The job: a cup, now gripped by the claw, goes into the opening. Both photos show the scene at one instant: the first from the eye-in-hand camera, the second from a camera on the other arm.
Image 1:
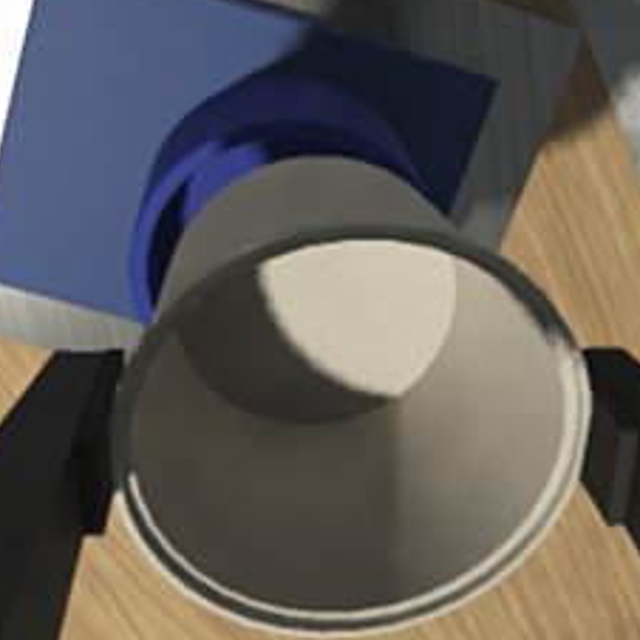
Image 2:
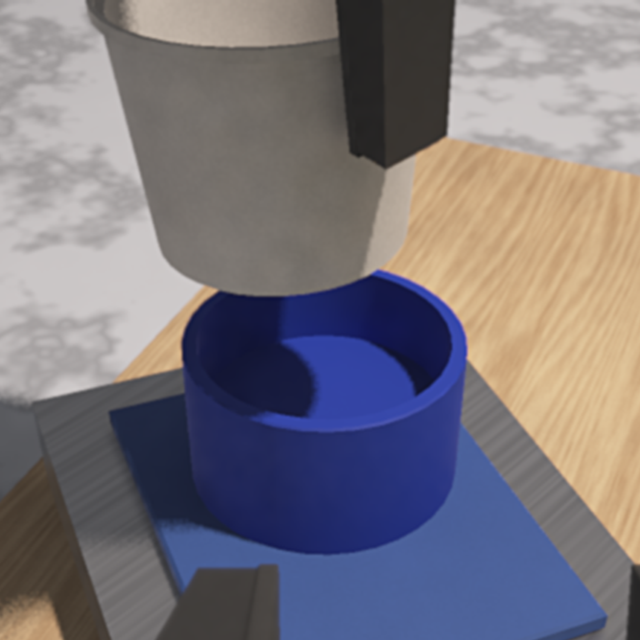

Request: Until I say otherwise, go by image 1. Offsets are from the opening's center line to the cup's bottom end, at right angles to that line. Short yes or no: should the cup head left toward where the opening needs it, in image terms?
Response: Yes
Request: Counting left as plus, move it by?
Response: 3.8 mm
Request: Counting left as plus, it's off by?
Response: -3.8 mm
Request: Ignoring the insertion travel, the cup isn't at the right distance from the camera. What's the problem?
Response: It's too close to the camera.
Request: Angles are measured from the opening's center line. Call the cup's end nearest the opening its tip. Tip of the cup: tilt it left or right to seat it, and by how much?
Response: Right by 3°
